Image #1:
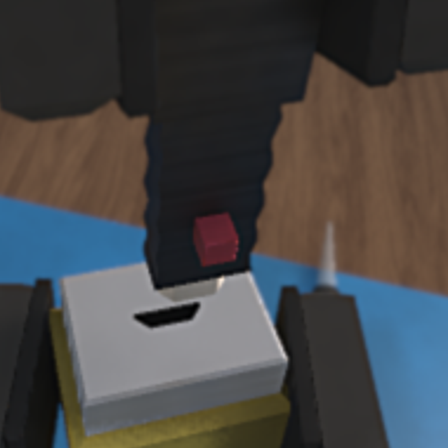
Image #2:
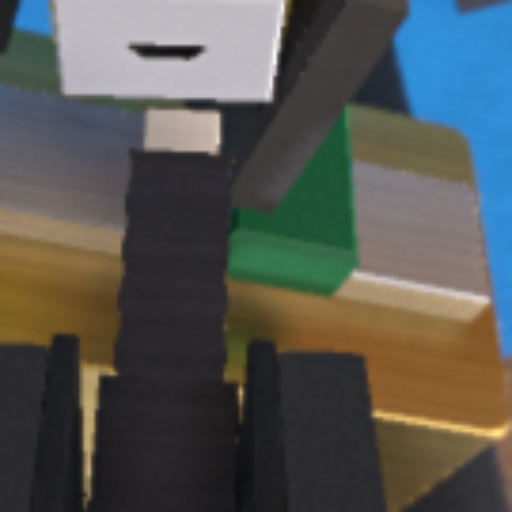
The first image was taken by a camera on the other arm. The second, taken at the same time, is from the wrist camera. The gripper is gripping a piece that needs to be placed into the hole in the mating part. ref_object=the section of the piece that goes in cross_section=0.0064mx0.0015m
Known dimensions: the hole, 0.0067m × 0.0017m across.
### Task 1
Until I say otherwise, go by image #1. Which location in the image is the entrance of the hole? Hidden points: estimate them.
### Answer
(168, 316)
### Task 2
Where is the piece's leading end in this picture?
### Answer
(193, 292)
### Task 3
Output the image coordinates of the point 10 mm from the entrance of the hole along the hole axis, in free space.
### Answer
(173, 251)
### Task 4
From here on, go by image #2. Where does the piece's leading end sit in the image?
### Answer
(183, 114)
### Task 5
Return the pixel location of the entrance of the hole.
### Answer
(166, 52)
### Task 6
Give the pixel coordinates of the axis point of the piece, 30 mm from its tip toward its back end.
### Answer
(165, 452)
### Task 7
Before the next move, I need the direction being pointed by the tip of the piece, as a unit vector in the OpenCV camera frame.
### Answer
[0.05, -0.87, 0.49]
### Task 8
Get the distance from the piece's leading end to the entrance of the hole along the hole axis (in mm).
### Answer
5.6 mm
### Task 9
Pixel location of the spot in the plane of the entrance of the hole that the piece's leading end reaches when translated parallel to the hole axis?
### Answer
(185, 64)
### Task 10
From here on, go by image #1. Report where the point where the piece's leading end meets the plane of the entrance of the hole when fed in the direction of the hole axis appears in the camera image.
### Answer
(189, 326)
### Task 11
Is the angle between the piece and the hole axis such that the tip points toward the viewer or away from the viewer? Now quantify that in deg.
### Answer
away, 3°
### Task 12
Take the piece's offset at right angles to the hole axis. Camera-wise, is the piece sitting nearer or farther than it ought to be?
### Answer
nearer
